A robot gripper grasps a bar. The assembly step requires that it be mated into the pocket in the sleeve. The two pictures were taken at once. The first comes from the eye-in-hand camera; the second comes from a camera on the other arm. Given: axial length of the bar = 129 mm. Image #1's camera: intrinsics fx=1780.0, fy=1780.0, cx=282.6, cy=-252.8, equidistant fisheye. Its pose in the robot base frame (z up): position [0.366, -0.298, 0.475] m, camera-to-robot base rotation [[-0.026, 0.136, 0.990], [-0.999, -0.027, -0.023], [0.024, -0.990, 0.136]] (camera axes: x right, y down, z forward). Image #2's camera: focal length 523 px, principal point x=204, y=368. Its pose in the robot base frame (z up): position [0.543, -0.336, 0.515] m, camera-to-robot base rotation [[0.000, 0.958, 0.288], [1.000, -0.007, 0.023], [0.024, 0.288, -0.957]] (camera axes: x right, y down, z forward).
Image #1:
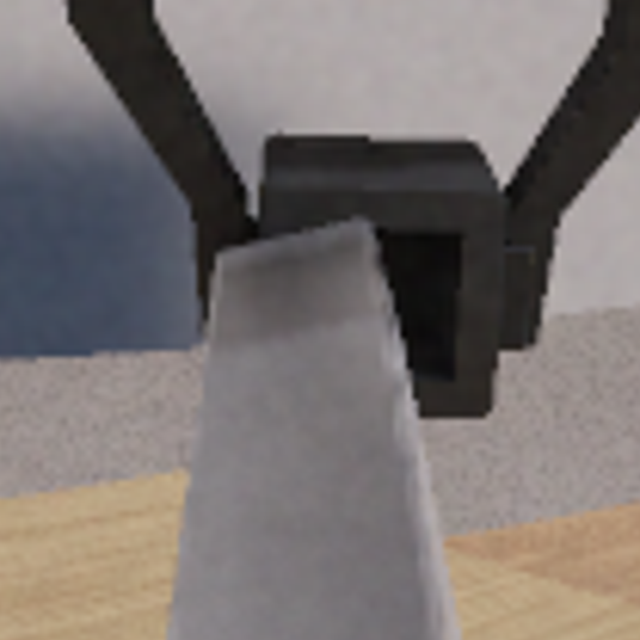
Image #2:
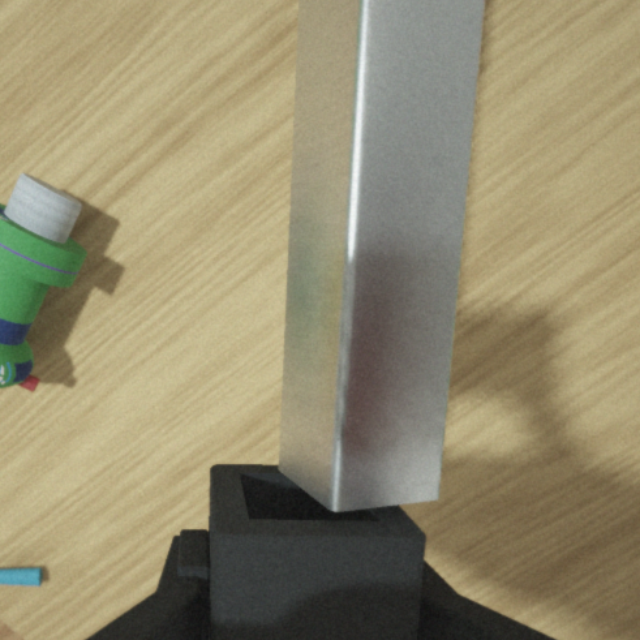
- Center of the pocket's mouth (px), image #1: x=378, y=305
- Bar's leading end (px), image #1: x=310, y=307
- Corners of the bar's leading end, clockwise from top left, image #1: x=213, y=252, x=369, y=215, x=406, y=360, x=253, y=397
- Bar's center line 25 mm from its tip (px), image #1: x=313, y=375
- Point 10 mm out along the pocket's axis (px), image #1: x=383, y=330
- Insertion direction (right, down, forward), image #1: [0.00, 0.00, 1.00]
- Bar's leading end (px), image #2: x=353, y=482
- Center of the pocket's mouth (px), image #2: x=302, y=494
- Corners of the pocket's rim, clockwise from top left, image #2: x=239, y=472, x=344, y=474, x=380, y=521, x=249, y=519
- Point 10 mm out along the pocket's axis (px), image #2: x=305, y=438
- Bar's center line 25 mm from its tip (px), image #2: x=362, y=337
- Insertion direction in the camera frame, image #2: [-0.02, 0.99, 0.15]
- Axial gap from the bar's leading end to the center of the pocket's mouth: 2.3 mm
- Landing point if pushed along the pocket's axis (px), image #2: x=352, y=495
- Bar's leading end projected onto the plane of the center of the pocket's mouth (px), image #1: x=310, y=302
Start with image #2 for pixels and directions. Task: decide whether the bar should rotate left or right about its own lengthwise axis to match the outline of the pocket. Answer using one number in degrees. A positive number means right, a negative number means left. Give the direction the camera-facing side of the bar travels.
-16.5
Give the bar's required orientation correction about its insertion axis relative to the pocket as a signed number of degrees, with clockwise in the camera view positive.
16.5°
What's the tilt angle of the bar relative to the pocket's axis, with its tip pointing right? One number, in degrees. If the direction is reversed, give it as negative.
0.0
